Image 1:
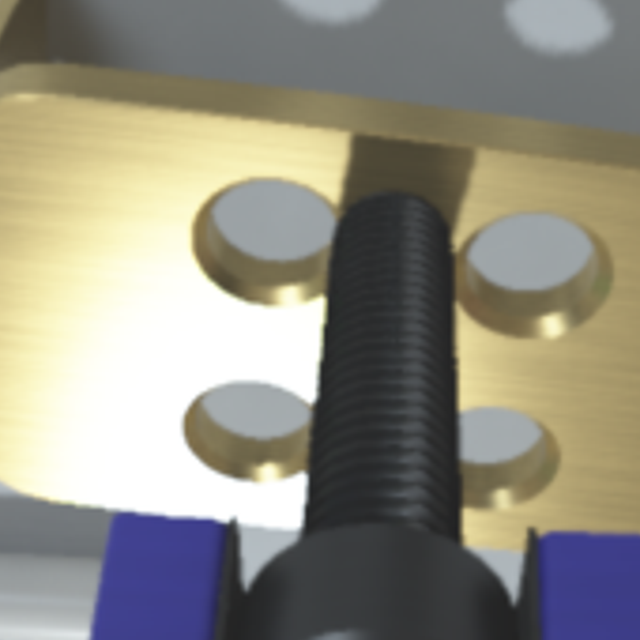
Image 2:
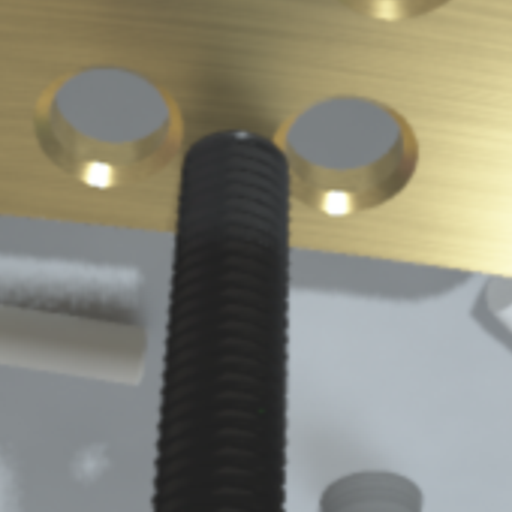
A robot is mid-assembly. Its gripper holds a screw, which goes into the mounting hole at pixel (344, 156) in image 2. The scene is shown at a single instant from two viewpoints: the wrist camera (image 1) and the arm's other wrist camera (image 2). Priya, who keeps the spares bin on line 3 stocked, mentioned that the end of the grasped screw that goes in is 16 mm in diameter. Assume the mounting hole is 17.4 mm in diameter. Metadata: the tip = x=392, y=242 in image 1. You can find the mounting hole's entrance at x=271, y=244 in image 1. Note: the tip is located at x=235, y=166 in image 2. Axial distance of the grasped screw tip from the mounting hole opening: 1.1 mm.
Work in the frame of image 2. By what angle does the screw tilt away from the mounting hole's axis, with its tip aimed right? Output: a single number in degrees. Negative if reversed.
1
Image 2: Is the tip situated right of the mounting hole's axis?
no
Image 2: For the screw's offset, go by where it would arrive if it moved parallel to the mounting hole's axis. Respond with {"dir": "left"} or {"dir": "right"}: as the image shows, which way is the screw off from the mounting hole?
{"dir": "left"}
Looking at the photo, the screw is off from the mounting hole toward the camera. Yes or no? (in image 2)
No
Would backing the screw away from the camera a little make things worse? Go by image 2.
Yes
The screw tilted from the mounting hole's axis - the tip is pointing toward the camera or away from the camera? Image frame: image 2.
toward
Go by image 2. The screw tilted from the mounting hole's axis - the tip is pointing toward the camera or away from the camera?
toward
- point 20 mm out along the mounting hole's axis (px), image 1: x=255, y=346
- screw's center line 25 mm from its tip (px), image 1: x=388, y=350
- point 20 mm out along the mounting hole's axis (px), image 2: x=351, y=247
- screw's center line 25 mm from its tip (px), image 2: x=228, y=301
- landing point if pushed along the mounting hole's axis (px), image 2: x=236, y=161
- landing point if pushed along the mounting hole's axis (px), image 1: x=392, y=237
